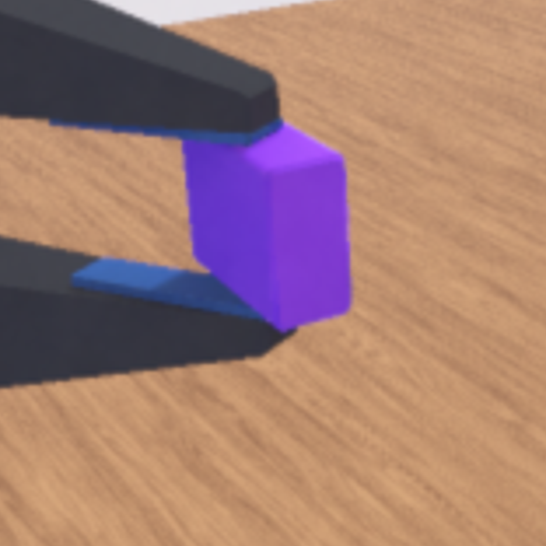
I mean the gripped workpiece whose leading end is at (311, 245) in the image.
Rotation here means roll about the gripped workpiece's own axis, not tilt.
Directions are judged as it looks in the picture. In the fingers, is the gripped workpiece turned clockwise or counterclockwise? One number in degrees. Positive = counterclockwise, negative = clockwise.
0
